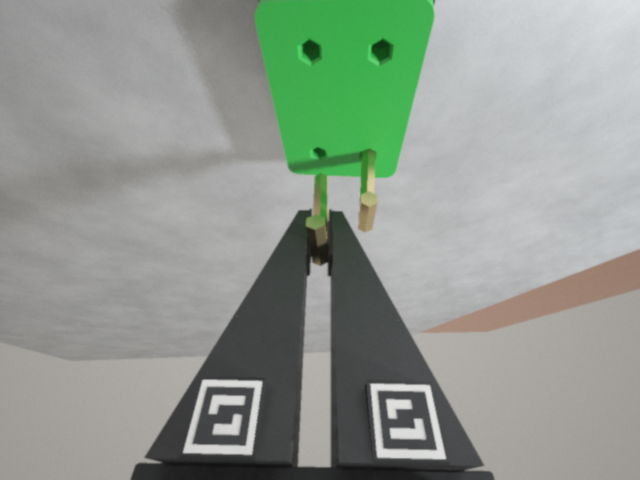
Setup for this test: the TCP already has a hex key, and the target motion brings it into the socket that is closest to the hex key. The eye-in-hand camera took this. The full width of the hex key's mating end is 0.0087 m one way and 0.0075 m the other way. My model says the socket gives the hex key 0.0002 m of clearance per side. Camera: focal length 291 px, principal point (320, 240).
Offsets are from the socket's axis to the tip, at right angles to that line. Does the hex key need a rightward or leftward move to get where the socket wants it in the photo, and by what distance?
Leftward, 4 mm

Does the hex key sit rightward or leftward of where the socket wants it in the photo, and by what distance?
Rightward, 4 mm

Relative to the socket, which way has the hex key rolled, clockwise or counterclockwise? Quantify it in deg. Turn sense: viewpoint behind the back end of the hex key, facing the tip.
counterclockwise, 2°

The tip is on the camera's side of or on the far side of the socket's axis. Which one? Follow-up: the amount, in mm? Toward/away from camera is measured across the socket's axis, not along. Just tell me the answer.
far side, 2 mm

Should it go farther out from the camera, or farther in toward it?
Farther in toward the camera, 2 mm.

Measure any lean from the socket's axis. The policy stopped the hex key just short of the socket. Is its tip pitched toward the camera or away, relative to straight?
Its tip is pitched away from the camera.

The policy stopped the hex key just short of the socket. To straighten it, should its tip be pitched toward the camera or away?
Its tip should be pitched toward the camera.

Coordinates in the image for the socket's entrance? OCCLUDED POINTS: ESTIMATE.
(318, 153)

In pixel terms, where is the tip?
(321, 178)

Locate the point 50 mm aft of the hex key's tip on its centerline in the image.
(319, 243)

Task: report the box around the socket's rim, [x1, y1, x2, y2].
[311, 148, 325, 159]

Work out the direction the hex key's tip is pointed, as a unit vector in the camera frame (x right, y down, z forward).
[0.02, -0.74, 0.67]

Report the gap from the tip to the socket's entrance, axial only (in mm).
17 mm

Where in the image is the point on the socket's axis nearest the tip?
(315, 175)

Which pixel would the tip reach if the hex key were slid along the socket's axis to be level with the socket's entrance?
(324, 157)
